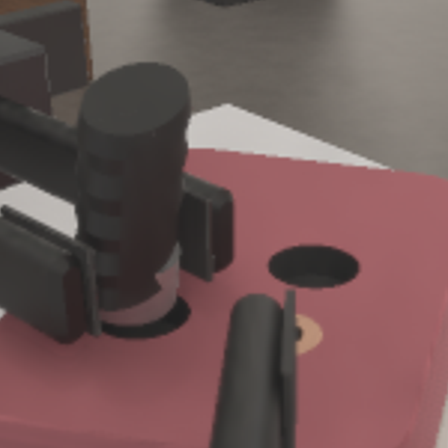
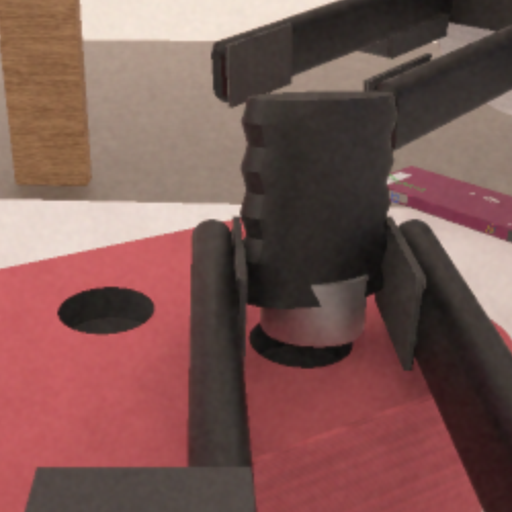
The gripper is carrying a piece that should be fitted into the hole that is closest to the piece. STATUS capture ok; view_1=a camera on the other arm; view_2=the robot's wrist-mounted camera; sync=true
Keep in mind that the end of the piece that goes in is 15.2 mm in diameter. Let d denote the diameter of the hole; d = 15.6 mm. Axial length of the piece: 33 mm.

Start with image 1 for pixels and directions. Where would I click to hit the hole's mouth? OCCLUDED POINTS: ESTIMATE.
[140, 312]

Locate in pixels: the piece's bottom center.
[125, 296]

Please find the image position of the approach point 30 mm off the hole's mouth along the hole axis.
[126, 127]

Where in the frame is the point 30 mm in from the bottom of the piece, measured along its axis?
[135, 119]

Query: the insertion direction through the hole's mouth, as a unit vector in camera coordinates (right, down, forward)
[-0.03, 0.82, 0.57]

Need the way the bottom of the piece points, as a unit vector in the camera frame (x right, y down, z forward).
[-0.15, 0.75, 0.65]

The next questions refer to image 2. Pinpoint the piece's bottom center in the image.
[311, 328]

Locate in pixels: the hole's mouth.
[300, 339]

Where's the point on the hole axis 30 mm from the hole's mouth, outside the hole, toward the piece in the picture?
[314, 146]

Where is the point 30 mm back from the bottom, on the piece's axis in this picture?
[321, 120]

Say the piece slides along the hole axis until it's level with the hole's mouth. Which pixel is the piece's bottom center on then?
[310, 344]

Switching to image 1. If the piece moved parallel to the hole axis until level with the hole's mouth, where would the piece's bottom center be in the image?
[127, 312]

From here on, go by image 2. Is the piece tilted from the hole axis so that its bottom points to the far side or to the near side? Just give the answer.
near side

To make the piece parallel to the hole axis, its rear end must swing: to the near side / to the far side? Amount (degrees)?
near side, 10 degrees

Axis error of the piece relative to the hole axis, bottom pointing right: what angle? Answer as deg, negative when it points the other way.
2

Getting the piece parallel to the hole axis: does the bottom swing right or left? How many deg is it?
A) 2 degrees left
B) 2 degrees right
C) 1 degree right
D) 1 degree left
A

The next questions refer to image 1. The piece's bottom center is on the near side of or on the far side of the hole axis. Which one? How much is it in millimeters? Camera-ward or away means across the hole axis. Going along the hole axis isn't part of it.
far side, 0.4 mm
